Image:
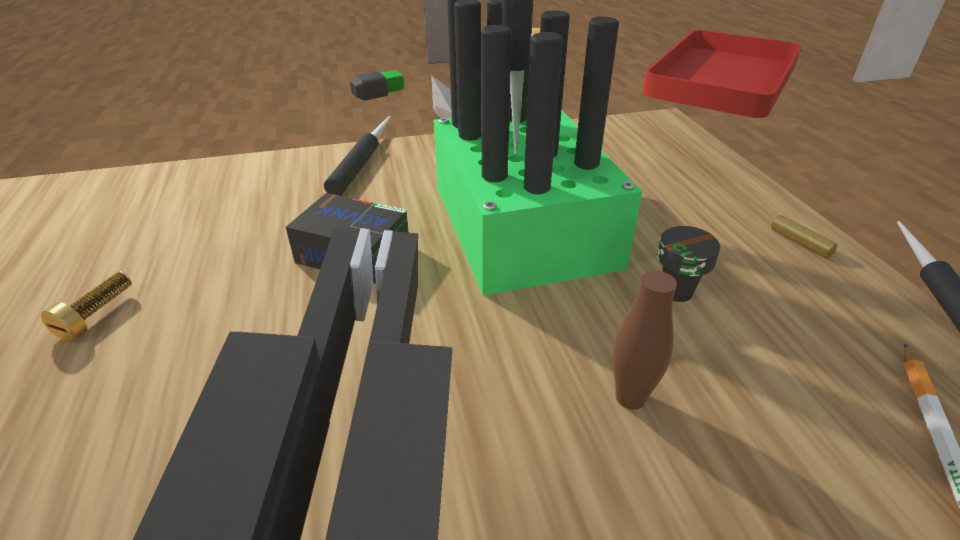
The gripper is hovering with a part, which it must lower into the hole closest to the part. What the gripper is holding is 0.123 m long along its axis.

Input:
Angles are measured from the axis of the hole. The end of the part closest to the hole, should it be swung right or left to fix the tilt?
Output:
It should be swung left.
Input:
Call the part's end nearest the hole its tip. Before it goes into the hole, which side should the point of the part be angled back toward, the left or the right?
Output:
It should be angled back toward the left.
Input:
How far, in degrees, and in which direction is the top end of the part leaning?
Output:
2° to the left
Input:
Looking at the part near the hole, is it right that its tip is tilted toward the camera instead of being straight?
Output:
No
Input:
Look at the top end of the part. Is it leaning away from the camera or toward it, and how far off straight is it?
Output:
Toward the camera, 3 degrees
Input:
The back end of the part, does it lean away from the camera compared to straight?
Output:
No
